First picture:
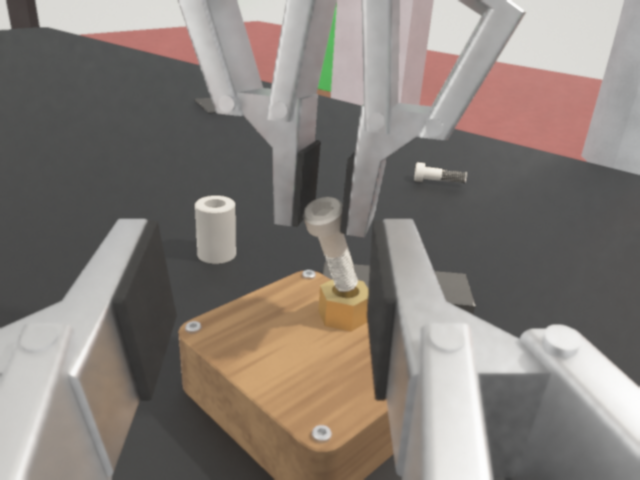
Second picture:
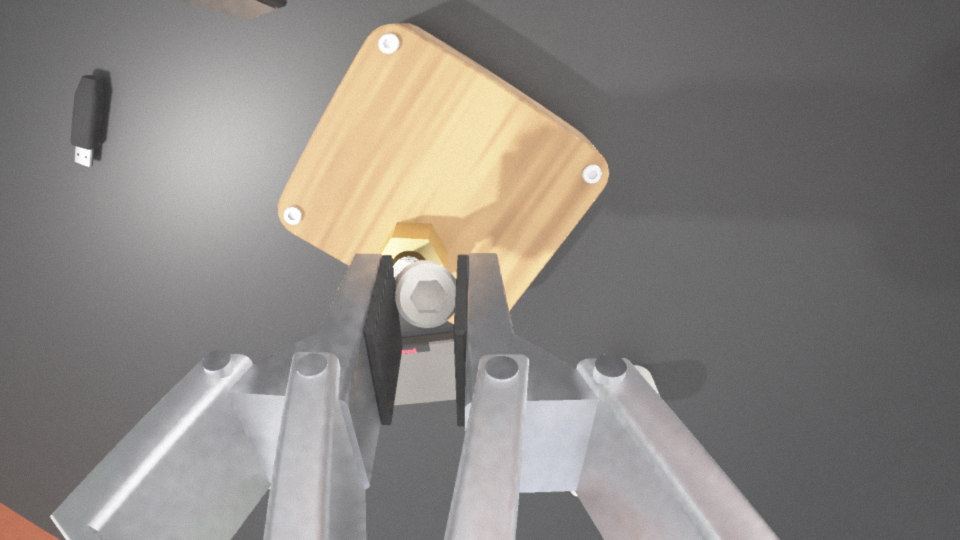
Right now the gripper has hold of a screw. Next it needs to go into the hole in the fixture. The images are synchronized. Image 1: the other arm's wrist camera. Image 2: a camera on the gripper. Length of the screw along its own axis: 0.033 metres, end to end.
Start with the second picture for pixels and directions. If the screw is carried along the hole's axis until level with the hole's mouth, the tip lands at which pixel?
[409, 266]
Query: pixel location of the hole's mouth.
[409, 267]
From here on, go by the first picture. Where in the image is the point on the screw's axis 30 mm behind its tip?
[325, 217]
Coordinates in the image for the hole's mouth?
[345, 290]
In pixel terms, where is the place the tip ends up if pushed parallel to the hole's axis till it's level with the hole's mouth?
[345, 291]
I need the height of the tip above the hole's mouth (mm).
3.2 mm
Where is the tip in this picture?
[346, 283]
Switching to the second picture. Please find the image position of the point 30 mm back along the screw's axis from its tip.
[425, 293]
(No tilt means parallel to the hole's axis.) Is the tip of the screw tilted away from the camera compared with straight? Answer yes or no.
yes
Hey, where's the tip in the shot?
[408, 272]
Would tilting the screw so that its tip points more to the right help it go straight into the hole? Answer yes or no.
yes
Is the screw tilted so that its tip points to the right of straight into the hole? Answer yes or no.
no
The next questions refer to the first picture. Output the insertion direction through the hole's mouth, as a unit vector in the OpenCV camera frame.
[-0.06, 0.88, 0.47]
